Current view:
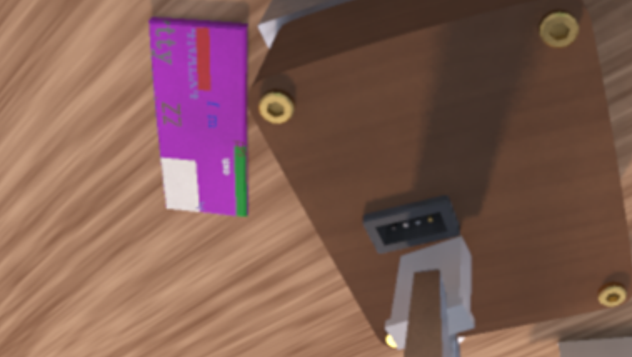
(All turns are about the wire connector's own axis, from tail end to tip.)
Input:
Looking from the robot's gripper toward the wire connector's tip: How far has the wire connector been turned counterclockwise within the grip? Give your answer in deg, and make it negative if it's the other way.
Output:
+13

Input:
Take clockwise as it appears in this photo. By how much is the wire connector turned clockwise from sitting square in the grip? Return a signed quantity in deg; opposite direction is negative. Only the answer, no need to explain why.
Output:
-13
